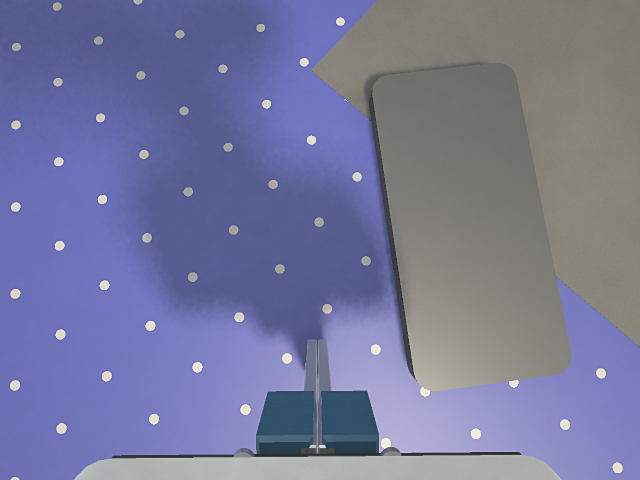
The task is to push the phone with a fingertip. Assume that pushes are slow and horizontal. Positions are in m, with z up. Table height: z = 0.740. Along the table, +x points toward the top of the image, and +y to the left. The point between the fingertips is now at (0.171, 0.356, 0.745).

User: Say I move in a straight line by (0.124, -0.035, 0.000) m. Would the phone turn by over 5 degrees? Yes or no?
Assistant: Yes

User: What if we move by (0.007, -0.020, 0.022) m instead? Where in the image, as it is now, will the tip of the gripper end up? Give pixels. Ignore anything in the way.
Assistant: (370, 363)
